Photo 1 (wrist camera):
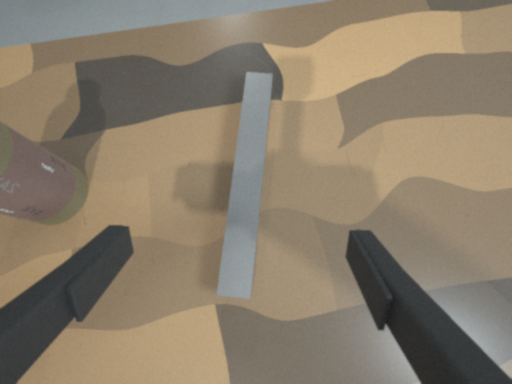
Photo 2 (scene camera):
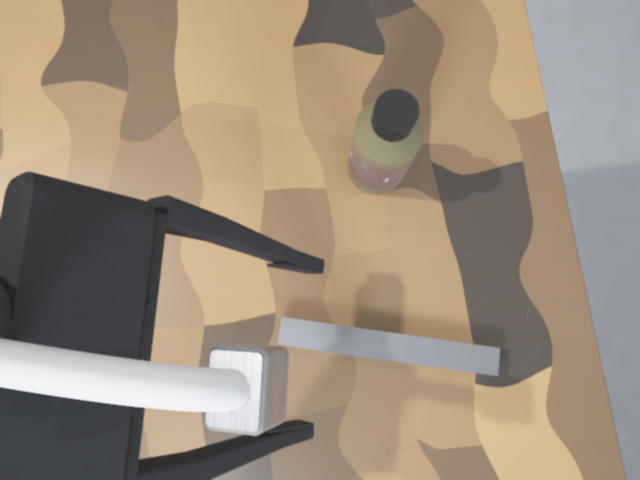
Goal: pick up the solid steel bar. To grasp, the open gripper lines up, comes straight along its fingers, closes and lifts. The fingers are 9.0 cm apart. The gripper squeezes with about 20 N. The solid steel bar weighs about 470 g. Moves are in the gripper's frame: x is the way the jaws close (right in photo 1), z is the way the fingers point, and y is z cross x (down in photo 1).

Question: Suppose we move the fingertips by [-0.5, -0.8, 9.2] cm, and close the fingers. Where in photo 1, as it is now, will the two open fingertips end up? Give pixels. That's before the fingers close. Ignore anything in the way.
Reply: [179, 161] and [305, 162]

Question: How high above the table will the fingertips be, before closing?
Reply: 1.5 cm

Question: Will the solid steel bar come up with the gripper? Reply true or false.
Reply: true
